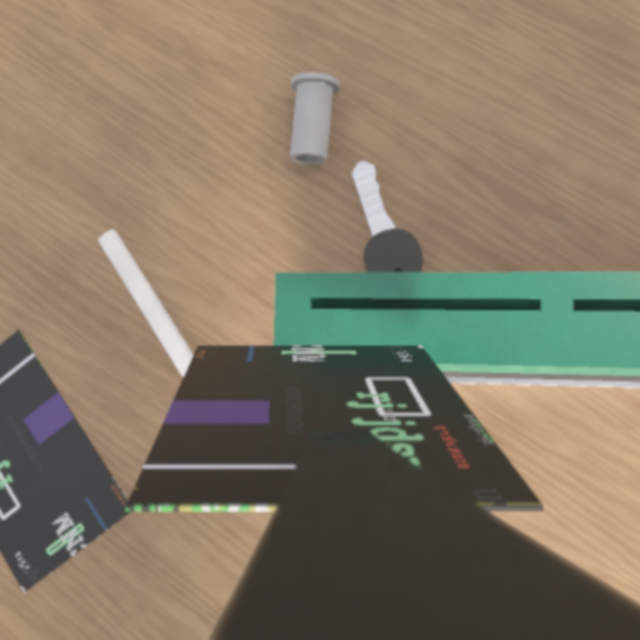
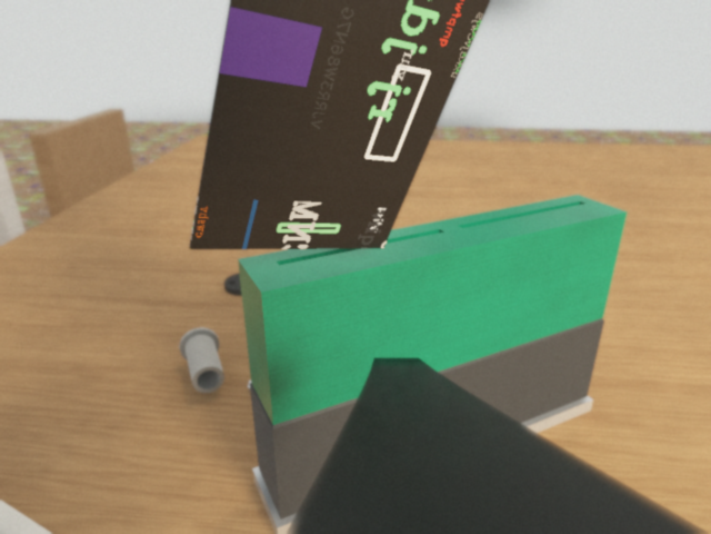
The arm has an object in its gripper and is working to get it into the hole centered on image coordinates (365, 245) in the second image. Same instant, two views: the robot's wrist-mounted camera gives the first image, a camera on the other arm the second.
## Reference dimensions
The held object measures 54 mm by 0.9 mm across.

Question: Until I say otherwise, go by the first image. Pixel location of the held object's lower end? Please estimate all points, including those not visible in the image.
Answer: (309, 347)

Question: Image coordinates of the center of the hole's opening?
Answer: (422, 304)

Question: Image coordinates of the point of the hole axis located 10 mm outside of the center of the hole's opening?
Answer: (421, 298)

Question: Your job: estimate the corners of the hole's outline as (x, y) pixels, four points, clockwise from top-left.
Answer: (310, 297), (541, 298), (541, 310), (310, 309)

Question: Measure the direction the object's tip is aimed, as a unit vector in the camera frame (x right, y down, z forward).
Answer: [0.00, -0.18, 0.98]

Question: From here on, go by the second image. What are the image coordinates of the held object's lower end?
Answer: (295, 248)

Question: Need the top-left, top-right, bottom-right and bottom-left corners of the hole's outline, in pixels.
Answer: (275, 261), (439, 229), (444, 232), (279, 265)

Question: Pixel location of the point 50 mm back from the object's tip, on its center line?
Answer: (354, 58)

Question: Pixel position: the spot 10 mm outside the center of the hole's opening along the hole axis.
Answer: (365, 214)

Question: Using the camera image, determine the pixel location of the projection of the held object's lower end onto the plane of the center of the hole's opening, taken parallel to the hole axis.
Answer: (297, 278)

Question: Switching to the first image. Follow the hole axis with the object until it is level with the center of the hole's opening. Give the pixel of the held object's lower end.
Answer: (315, 349)

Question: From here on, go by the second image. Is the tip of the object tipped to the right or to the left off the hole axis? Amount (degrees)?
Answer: Left, 18°

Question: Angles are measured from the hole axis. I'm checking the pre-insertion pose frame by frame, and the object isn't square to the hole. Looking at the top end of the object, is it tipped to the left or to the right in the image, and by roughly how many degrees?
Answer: To the right, about 18°

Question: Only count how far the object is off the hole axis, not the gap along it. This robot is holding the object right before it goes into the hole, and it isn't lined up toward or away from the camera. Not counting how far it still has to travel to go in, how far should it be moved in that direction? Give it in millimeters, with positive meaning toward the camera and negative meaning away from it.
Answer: -21.3 mm

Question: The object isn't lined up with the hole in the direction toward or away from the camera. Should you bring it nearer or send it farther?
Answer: Farther

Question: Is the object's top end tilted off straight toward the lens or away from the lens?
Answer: Toward the lens, 12 degrees.

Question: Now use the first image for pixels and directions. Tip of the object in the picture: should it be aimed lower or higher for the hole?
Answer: lower

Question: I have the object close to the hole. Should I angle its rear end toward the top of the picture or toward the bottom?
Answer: Top
